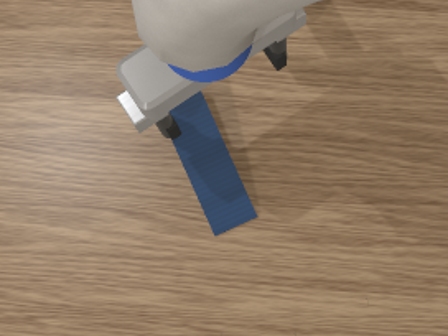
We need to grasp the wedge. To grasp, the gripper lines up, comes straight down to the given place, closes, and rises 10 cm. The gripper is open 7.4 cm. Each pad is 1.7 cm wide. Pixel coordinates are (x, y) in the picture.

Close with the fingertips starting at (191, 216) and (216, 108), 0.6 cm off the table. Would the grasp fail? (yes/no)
yes
